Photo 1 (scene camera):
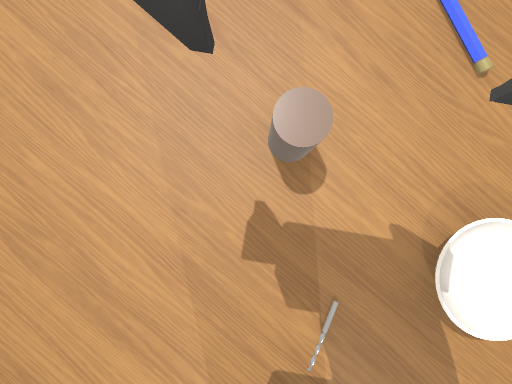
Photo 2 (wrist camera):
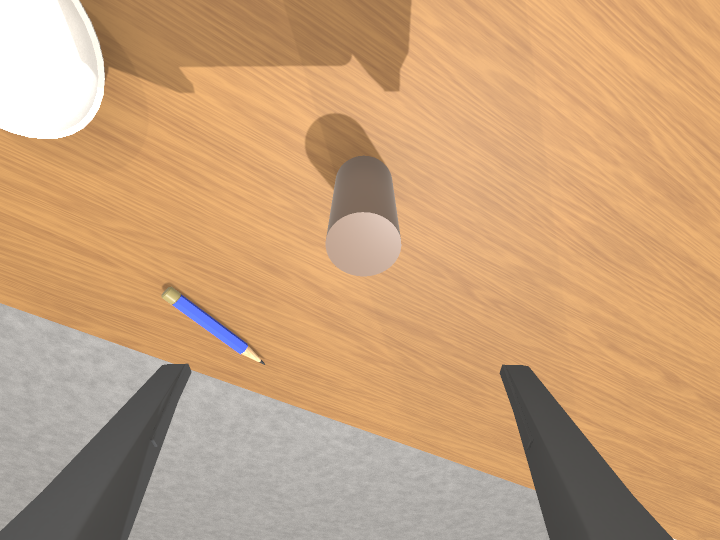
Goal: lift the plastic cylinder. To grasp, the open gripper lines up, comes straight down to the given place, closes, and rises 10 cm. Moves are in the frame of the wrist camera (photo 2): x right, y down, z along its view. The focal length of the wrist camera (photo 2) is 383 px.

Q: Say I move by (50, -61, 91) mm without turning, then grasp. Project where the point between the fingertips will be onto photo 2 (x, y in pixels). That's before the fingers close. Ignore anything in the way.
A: (443, 213)

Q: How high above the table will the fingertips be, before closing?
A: 42 mm

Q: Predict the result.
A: A finger hits the plastic cylinder on the way in.
